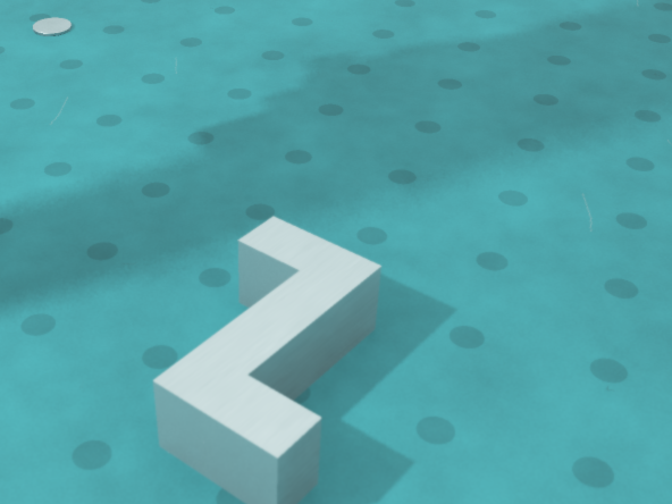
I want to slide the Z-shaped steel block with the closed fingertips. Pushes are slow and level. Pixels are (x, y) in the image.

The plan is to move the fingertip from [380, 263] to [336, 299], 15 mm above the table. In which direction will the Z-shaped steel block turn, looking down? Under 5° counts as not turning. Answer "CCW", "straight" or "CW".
straight
